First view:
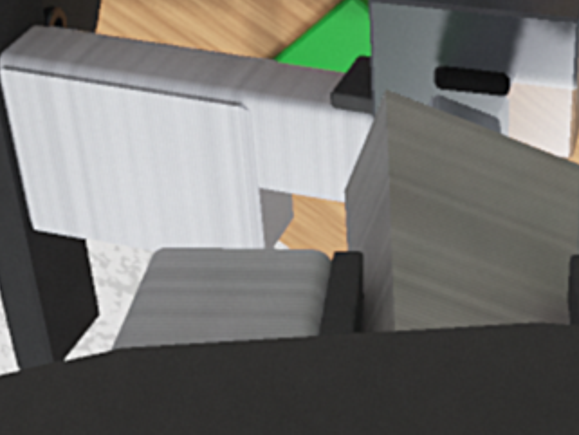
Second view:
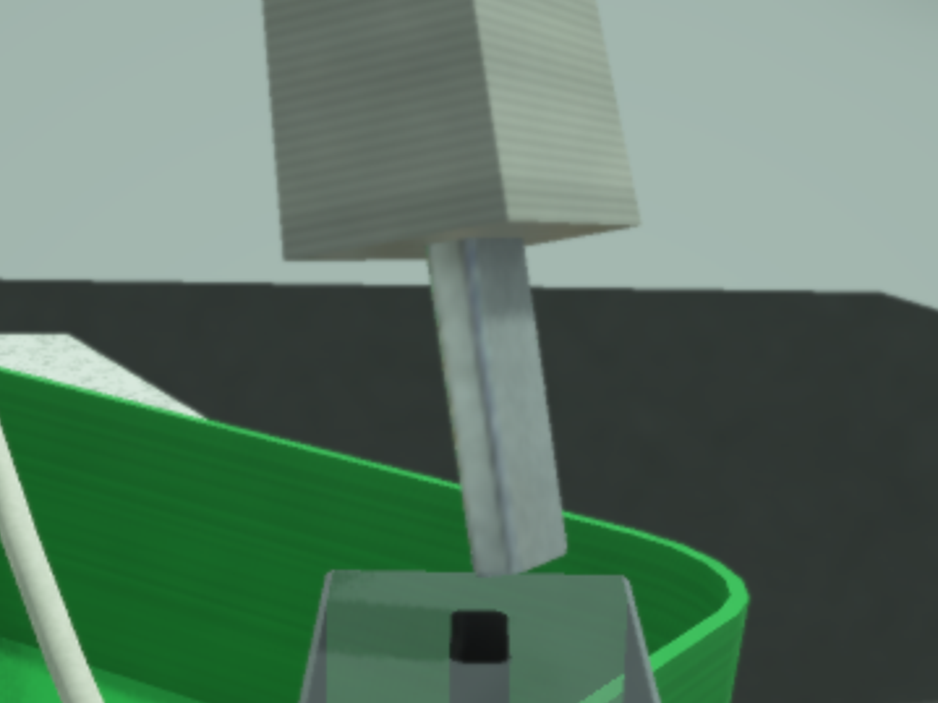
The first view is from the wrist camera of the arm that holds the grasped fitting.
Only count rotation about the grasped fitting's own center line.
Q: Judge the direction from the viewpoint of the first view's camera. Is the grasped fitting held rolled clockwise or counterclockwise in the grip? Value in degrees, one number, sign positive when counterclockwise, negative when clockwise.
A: -21
